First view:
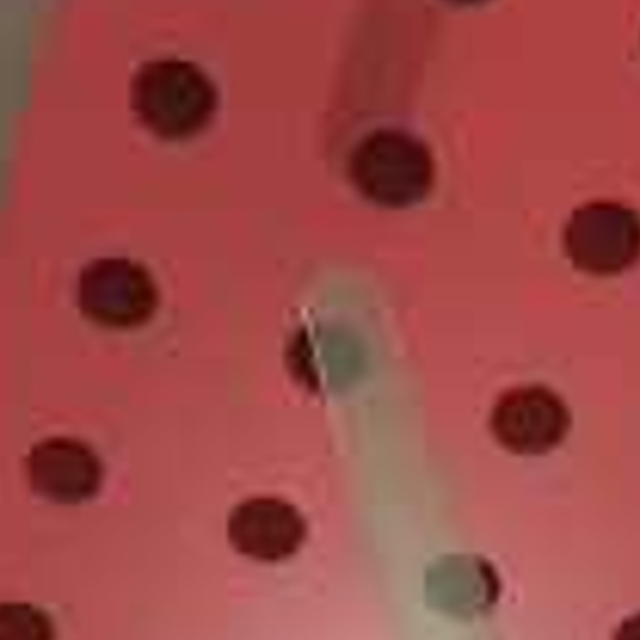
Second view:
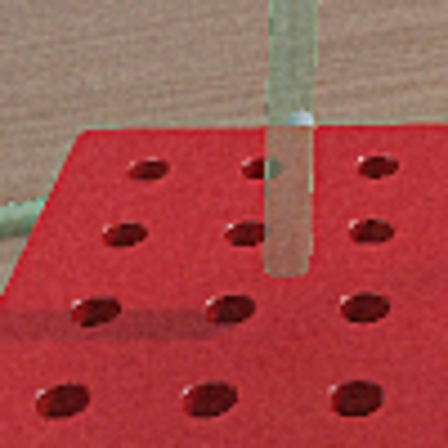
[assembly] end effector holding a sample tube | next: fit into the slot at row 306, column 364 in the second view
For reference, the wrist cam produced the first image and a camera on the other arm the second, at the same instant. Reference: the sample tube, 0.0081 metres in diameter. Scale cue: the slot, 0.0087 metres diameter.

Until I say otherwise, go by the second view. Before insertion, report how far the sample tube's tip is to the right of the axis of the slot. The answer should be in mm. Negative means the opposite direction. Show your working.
Leading end at [286, 271], slot at [364, 306]
Gap along the axis ≈ 8.9 mm
Pushed straight in, it lands at [290, 312]
Its miss has a component of 74.2 px left
Scale that way ≈ 5.73 px/mm
Offset = 74.2 / 5.73 = 12.9 mm
=> -12.9
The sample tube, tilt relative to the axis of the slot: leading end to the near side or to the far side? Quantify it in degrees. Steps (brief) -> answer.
If it were straight, the sample tube would be seen about 55° from end-on
It's seen about 73° from end-on
Its back end leans 73 - 55 = 18° to the far side, so its leading end points to the near side
=> Near side, 18°
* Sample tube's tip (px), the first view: [339, 293]
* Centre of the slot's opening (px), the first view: [326, 358]
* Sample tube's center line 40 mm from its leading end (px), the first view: [430, 588]
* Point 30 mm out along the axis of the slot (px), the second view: [354, 160]
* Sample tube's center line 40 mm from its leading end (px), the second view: [293, 38]
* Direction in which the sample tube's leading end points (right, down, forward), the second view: [-0.05, 0.97, 0.22]
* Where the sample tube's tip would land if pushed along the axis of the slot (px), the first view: [348, 254]
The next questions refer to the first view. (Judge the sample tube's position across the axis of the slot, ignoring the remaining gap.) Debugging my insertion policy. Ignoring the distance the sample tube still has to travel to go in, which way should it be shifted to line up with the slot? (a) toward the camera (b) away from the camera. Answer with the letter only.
b
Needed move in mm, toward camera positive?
-12.9 mm
